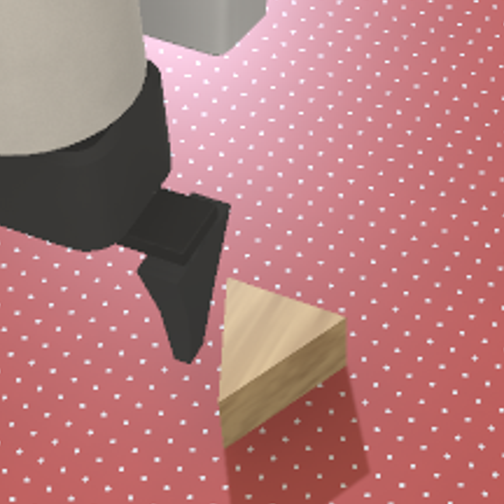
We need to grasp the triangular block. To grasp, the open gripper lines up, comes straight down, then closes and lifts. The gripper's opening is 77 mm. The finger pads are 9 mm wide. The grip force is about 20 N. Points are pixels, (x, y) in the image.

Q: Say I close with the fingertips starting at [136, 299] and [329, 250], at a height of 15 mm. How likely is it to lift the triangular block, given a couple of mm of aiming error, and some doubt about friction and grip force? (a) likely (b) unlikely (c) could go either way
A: b
